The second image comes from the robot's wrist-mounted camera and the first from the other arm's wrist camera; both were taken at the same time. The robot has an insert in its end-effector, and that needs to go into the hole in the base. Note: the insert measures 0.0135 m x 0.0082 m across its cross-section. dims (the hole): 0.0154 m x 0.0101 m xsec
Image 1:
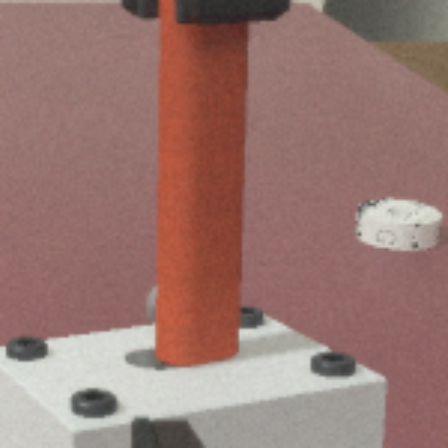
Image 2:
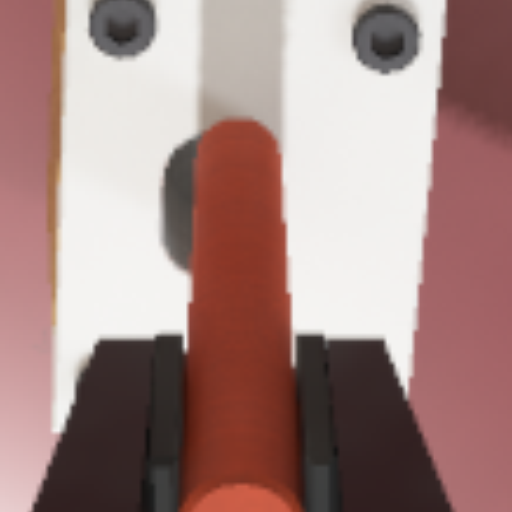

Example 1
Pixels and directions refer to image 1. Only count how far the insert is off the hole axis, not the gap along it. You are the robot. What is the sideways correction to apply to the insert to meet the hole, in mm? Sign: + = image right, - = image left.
-4 mm
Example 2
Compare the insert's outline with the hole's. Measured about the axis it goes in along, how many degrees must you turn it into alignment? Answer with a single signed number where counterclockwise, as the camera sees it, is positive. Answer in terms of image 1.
-4 degrees
